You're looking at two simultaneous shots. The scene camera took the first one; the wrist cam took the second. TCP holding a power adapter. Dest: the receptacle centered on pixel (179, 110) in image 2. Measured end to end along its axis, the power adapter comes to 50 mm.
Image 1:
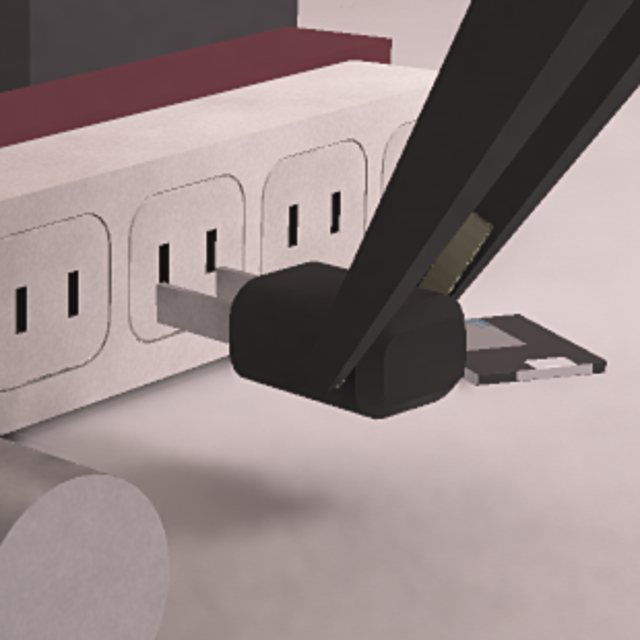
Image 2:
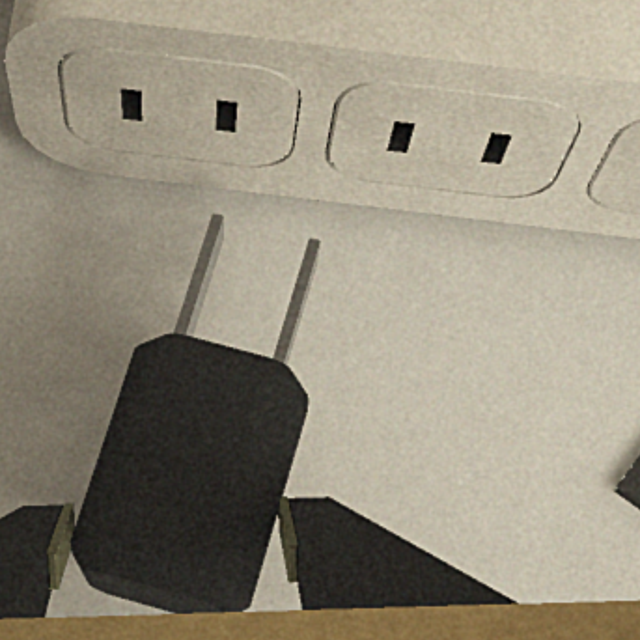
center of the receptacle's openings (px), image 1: [47, 302]
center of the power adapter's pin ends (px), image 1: [188, 293]
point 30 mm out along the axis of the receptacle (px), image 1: [197, 335]
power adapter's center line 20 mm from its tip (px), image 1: [278, 319]
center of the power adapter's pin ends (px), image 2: [266, 236]
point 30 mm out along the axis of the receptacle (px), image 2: [148, 316]
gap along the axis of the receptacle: 18 mm
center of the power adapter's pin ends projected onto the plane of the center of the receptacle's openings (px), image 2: [281, 116]
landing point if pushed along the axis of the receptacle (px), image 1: [102, 275]

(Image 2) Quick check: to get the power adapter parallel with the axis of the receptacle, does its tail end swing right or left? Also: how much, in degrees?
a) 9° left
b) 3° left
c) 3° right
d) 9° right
d

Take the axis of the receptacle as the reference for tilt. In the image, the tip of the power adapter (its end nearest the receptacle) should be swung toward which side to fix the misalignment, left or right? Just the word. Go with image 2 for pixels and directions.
left

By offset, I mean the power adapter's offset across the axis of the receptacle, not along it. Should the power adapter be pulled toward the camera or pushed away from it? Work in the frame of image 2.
pushed

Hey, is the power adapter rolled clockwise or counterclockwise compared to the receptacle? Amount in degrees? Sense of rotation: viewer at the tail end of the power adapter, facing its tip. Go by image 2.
2° counterclockwise

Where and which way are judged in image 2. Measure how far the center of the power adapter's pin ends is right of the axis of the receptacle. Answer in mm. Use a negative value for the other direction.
14

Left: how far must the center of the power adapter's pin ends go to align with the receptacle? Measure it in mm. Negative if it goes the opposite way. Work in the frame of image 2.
14

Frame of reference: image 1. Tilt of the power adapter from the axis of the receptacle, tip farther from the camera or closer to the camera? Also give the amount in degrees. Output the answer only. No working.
9° farther
